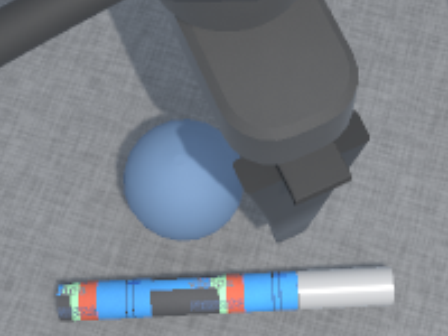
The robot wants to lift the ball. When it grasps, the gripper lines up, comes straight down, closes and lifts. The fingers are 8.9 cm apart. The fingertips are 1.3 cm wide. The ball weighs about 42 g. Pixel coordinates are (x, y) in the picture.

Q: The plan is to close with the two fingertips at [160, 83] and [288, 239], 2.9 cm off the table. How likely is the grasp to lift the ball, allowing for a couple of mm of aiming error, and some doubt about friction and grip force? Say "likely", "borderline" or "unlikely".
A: borderline
